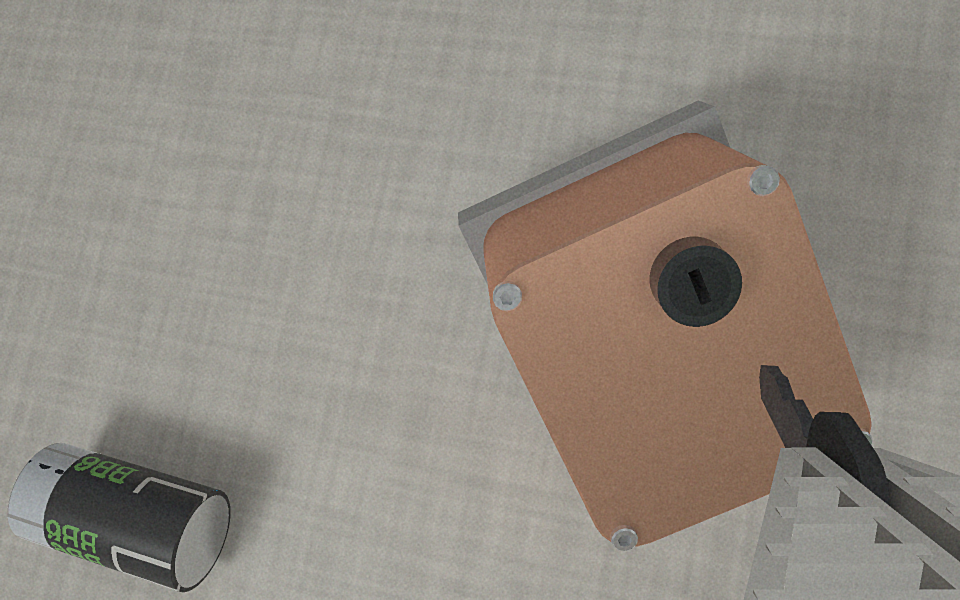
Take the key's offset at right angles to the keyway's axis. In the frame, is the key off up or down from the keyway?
down

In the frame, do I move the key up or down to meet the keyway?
up

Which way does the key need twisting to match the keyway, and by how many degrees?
Counterclockwise, 25°

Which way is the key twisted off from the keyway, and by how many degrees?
Clockwise, 25°

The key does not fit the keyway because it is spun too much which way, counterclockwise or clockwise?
clockwise

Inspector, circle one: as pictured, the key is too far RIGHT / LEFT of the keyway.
Right

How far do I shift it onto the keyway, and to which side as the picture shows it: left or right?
1.2 mm to the left

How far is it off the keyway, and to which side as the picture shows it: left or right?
1.2 mm to the right

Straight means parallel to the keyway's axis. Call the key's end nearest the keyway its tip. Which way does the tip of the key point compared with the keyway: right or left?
Right

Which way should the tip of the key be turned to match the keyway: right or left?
Left

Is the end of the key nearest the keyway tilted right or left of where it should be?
right

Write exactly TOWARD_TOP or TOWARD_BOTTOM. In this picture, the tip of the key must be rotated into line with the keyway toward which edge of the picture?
TOWARD_BOTTOM
